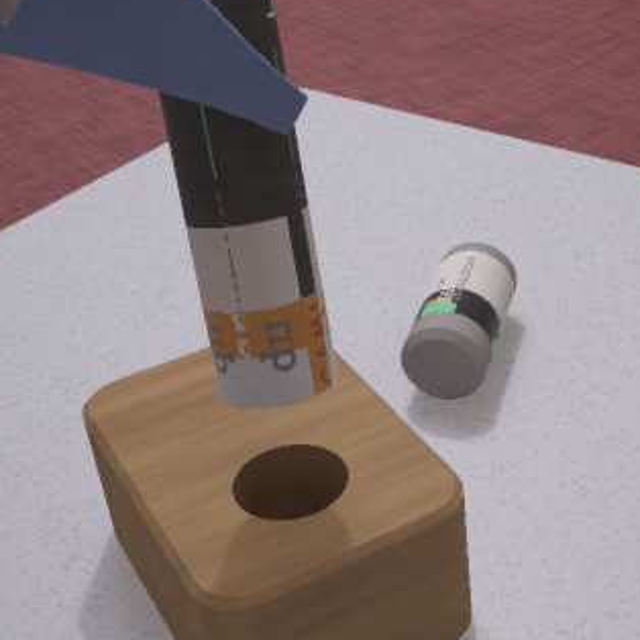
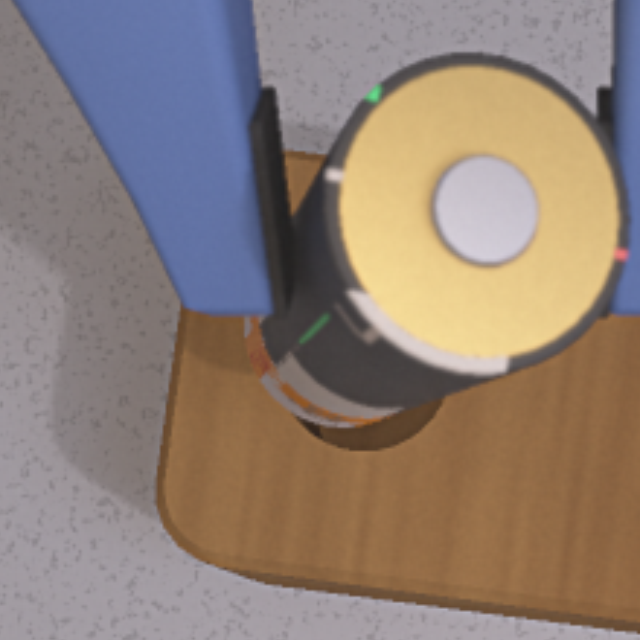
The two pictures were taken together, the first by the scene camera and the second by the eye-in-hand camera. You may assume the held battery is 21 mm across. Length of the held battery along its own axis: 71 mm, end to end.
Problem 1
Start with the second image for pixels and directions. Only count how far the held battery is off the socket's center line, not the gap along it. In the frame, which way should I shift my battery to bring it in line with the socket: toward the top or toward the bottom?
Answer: top

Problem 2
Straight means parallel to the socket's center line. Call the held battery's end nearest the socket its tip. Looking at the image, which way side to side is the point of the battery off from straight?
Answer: Left

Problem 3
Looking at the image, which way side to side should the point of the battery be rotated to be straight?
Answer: Right

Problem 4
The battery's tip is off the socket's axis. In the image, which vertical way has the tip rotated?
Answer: Up

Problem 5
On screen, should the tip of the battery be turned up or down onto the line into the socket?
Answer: down

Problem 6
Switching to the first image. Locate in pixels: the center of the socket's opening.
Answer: (290, 480)

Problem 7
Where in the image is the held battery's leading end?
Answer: (279, 388)

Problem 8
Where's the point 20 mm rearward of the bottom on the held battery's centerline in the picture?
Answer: (259, 280)

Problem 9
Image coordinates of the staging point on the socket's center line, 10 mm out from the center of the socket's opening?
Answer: (283, 439)

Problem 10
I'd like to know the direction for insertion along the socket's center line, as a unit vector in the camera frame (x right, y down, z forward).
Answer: [0.05, 0.83, 0.56]

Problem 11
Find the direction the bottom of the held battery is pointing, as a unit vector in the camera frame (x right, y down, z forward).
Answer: [0.13, 0.95, 0.29]

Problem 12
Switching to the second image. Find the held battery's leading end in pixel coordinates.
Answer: (340, 332)

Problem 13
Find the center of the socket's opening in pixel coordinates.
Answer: (364, 365)

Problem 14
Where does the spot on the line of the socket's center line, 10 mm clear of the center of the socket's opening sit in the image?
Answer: (354, 346)

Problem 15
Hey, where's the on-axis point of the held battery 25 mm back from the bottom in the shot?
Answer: (375, 302)

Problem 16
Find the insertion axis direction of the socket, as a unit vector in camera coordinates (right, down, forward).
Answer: [0.00, 0.03, 1.00]

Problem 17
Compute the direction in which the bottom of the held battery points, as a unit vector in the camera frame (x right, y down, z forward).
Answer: [-0.27, -0.08, 0.96]

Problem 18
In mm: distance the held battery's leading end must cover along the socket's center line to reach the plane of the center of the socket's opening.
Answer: 21.1 mm

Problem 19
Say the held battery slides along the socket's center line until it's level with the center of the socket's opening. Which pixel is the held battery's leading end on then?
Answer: (364, 372)

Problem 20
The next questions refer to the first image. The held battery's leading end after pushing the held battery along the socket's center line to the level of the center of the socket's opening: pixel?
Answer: (294, 478)

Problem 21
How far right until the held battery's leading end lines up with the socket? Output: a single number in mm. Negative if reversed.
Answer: -0.8

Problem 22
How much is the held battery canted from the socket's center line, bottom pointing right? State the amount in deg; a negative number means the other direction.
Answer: 1.1
